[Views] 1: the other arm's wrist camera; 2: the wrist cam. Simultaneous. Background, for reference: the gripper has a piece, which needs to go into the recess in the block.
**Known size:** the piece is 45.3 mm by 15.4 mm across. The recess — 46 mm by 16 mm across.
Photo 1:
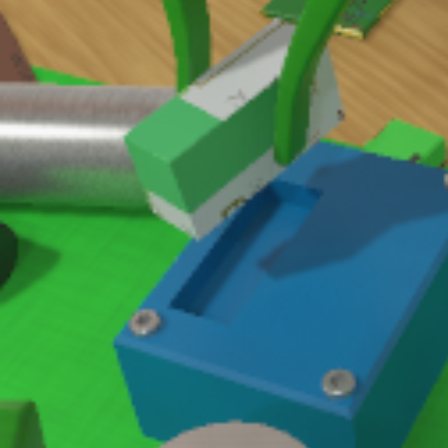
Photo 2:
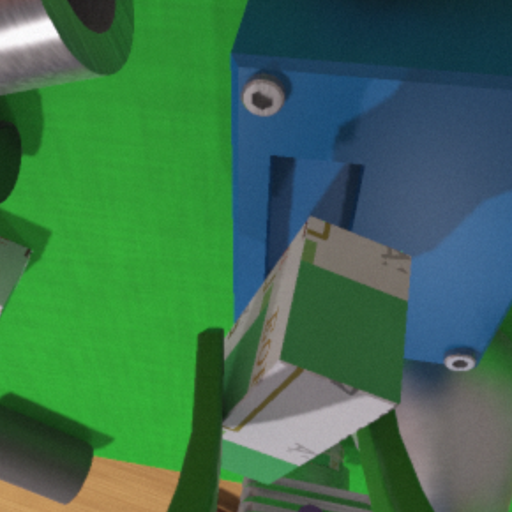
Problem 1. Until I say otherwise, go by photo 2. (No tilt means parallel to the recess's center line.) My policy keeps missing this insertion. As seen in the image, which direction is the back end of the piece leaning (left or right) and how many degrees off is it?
Left, 4 degrees
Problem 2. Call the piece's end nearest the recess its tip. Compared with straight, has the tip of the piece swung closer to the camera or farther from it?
closer
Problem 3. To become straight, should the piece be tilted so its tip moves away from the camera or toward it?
It should be tilted so its tip moves away from the camera.
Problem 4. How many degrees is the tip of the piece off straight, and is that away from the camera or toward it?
4°, toward the camera
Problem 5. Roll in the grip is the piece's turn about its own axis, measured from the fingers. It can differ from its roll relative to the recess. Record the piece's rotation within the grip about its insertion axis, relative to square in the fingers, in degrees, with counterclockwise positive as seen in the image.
-17°
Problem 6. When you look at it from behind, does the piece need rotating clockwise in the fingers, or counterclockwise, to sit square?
counterclockwise
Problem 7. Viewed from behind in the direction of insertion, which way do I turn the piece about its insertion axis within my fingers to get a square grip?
Anticlockwise
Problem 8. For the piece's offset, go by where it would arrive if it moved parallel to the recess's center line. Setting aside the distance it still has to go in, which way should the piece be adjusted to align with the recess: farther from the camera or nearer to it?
Farther
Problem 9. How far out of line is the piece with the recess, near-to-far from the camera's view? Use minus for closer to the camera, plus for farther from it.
-6.7 mm
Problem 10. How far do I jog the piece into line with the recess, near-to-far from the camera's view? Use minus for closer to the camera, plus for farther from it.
+6.7 mm
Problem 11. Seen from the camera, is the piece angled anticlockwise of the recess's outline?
No
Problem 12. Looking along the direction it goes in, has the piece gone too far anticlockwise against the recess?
No
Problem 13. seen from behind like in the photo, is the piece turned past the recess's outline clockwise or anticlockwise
clockwise
